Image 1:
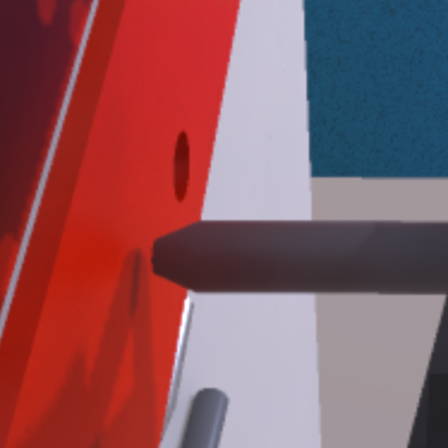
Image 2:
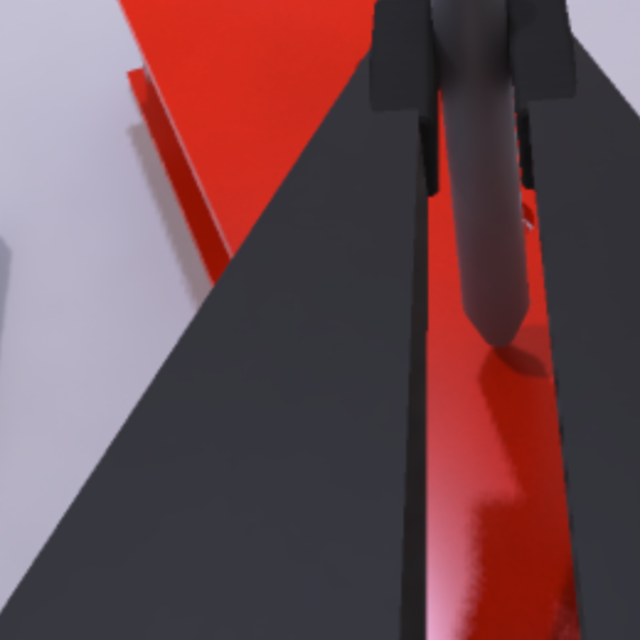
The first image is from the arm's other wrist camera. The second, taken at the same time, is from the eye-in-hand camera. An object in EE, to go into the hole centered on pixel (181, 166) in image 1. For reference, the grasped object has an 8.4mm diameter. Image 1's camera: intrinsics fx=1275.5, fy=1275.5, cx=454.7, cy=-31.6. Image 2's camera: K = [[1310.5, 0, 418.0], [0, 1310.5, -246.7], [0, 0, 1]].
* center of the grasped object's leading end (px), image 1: (155, 256)
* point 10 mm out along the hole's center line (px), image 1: (255, 166)
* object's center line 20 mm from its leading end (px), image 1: (325, 257)
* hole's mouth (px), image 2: (500, 220)
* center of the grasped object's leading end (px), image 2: (499, 334)
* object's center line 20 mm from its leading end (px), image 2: (487, 204)
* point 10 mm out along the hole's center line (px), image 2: (495, 162)
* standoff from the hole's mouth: 2.1 mm
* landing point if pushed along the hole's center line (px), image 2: (500, 347)
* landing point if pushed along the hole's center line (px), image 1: (138, 256)
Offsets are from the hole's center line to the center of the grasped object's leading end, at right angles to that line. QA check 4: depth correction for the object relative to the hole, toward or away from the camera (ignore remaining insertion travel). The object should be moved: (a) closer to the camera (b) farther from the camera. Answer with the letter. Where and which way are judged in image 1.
b
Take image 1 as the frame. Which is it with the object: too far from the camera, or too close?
Too close to the camera, 20.6 mm.
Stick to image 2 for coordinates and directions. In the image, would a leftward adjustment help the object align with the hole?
No
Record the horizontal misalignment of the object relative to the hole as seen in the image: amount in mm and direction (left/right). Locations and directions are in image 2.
1.6 mm left
